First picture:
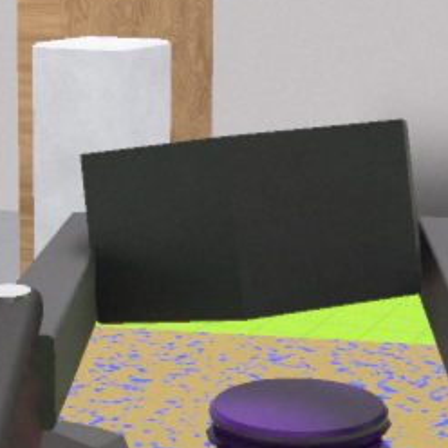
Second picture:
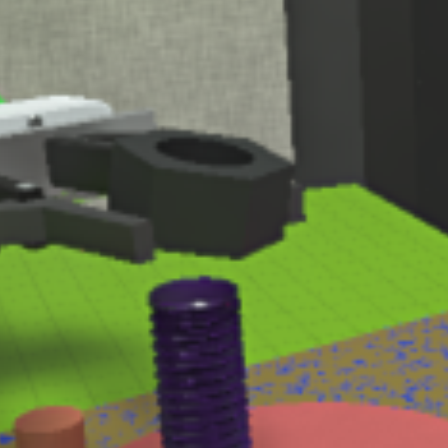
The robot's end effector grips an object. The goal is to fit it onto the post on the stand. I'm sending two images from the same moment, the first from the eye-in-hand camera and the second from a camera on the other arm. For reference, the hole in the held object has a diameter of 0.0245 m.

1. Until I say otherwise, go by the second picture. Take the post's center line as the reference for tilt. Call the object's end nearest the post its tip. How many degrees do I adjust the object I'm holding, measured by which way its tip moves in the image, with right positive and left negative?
11°

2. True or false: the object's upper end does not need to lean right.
true

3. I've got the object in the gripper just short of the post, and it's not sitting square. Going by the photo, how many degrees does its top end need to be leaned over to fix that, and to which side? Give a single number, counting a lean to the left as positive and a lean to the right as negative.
11°

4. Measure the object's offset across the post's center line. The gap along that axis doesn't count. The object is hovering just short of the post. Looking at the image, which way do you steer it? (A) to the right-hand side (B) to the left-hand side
B

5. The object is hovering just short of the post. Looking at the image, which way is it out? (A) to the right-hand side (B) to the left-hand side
A

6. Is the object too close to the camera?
No.

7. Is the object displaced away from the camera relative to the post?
Yes

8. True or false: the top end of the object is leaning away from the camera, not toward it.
False
